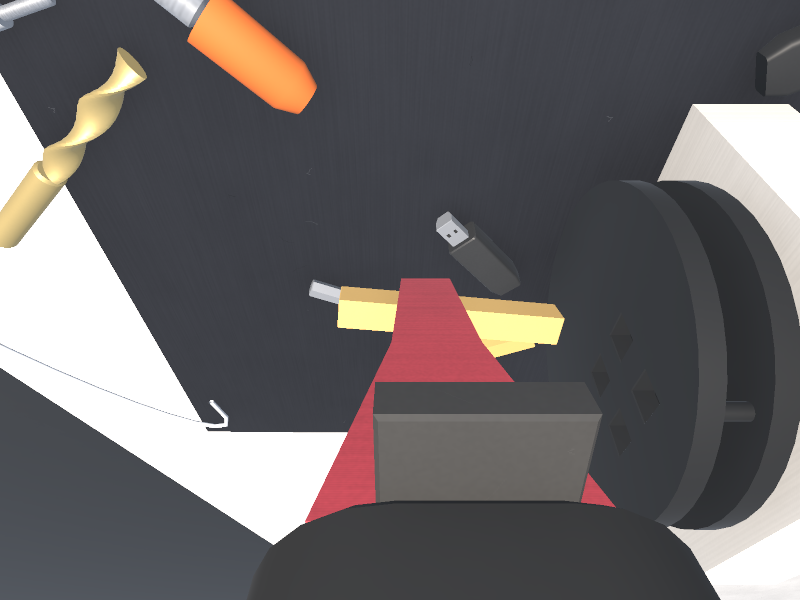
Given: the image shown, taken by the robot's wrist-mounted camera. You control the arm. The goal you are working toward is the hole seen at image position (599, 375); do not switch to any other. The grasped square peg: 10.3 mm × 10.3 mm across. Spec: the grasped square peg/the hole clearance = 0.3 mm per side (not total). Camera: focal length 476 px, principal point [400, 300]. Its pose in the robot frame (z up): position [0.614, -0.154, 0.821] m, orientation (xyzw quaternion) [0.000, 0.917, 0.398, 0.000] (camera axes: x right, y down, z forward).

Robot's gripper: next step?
Swing the grasped square peg's back end 4.3° down in the image and 5.3° away from the camera, pivoting on its leading end. Twist it 20.1° clockwise, as seen from its back end. Move the grasped square peg 17.9 mm down in the image and 3.2 mm away from the camera. Then guide it straight in.
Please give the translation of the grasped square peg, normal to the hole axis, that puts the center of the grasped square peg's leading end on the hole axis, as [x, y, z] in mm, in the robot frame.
[0.0, 13.3, 12.4]
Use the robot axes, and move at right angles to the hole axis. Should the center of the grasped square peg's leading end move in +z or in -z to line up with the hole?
+z
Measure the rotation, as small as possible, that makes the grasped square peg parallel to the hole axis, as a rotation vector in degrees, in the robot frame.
[0, 0, 7]
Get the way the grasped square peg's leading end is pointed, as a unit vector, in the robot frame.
[-0.99, 0.12, 0.00]
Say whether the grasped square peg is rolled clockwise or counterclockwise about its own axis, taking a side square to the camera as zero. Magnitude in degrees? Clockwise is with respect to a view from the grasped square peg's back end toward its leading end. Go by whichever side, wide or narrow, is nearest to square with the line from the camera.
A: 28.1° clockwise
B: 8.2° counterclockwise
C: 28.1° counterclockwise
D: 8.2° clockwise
A
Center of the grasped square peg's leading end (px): [556, 324]
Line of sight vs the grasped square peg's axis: 66.9°
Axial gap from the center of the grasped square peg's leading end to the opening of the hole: 15.7 mm
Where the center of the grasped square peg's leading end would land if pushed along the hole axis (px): [601, 324]
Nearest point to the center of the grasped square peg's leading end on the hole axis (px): [554, 375]
